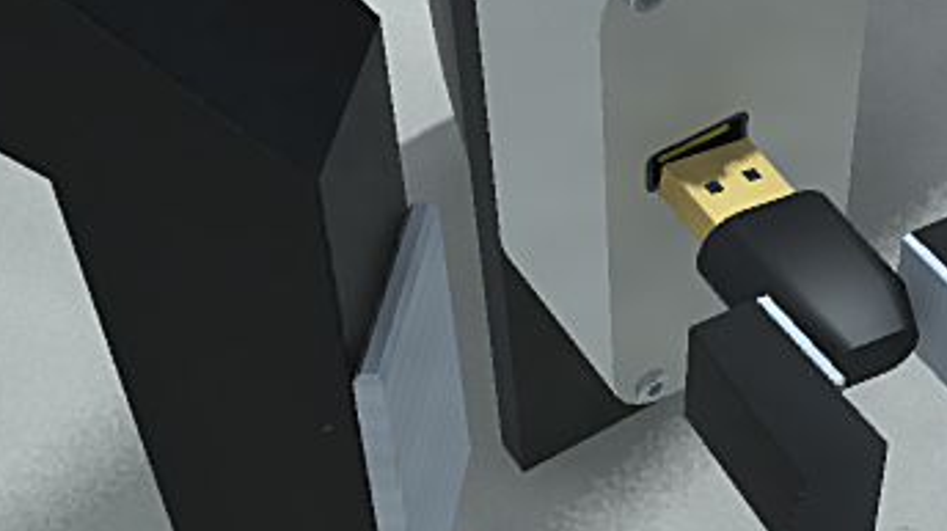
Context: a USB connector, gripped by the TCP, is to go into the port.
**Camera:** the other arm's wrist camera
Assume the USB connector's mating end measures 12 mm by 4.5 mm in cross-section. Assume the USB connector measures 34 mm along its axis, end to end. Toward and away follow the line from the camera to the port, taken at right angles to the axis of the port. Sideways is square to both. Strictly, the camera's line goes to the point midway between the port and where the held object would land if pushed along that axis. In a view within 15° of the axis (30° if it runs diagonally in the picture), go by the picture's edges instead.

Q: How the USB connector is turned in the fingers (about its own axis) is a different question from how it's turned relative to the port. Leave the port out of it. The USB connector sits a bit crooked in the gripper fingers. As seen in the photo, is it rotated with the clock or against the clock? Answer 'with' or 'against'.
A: with
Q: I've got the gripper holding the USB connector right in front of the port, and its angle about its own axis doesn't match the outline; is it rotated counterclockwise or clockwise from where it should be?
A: It's rotated 11.6° clockwise from where it should be.
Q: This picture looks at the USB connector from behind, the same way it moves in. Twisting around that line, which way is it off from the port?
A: Clockwise.
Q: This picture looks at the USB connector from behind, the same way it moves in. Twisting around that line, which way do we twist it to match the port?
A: Counterclockwise.
